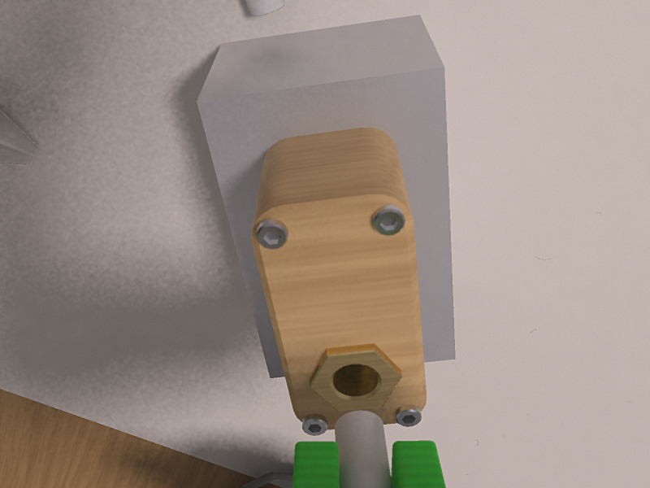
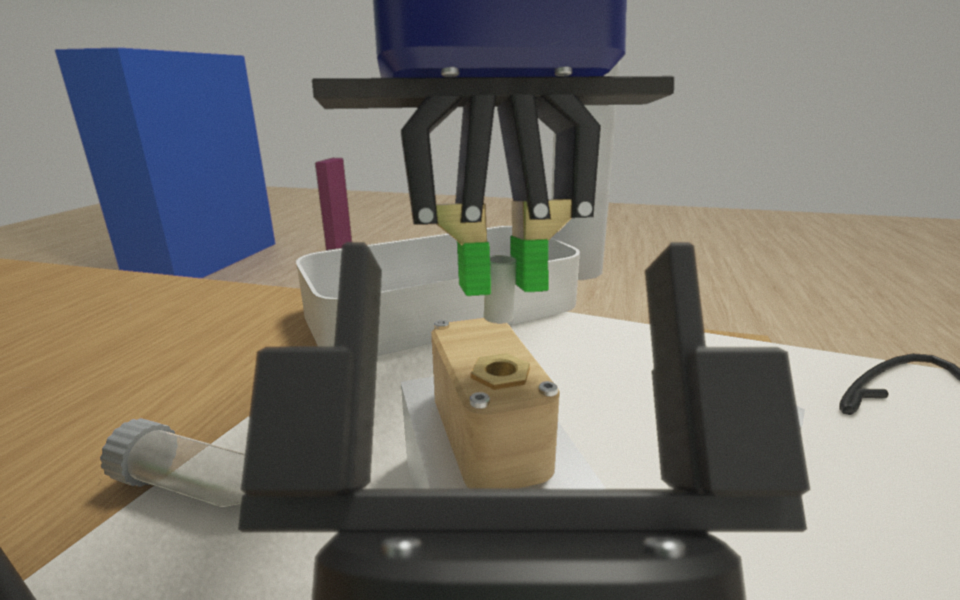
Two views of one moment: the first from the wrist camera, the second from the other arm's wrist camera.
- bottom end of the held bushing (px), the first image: (358, 427)
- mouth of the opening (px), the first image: (355, 382)
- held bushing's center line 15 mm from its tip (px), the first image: (364, 484)
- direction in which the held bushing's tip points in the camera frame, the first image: [-0.04, -0.56, 0.83]
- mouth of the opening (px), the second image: (500, 367)
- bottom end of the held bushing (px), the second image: (498, 317)
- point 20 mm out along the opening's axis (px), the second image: (501, 319)
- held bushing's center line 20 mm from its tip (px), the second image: (500, 266)
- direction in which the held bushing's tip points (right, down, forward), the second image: [-0.03, 0.92, 0.39]
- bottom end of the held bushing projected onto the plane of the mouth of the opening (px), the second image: (498, 360)
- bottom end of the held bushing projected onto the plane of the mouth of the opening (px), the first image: (355, 368)

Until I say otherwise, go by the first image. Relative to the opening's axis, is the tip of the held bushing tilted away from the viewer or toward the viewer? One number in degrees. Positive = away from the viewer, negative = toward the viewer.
0

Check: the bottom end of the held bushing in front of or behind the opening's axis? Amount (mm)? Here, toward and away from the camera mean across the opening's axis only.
in front, 5 mm
